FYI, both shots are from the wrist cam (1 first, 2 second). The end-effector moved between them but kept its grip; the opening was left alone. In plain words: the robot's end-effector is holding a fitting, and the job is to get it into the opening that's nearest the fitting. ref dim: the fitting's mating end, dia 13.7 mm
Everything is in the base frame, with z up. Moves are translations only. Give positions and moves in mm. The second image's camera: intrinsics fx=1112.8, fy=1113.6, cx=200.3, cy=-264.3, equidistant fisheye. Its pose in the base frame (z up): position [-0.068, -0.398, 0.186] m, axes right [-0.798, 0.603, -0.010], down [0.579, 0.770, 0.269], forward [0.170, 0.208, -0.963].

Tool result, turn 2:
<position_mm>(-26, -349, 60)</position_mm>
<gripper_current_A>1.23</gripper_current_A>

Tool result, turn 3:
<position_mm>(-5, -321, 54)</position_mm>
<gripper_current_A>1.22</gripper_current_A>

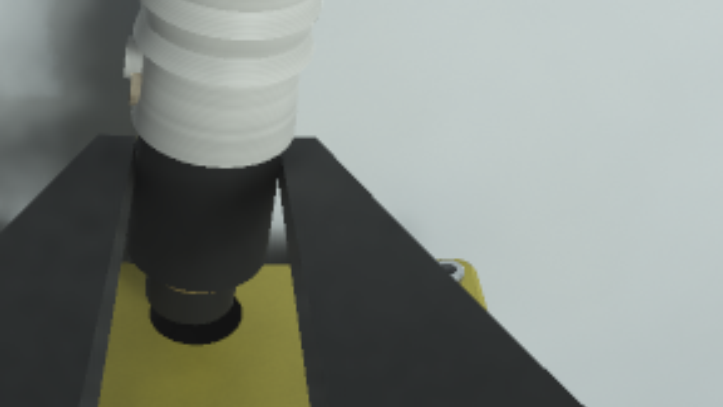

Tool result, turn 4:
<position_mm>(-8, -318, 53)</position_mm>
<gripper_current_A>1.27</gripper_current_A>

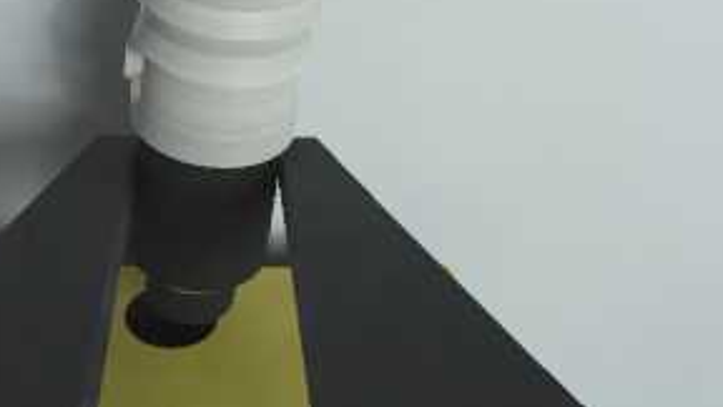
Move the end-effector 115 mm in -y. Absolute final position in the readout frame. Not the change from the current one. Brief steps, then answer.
Now at (-8, -318, 53)
Move by (0, -115, 0)
x: -8 + 0 = -8
y: -318 - 115 = -433
z: 53 + 0 = 53
=> (-8, -433, 53)
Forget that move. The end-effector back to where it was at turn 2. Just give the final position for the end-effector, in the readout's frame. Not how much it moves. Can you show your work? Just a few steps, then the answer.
Now at (-8, -318, 53)
Move by (-18, -31, 7)
x: -8 - 18 = -26
y: -318 - 31 = -349
z: 53 + 7 = 60
=> (-26, -349, 60)
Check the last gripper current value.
1.27 A
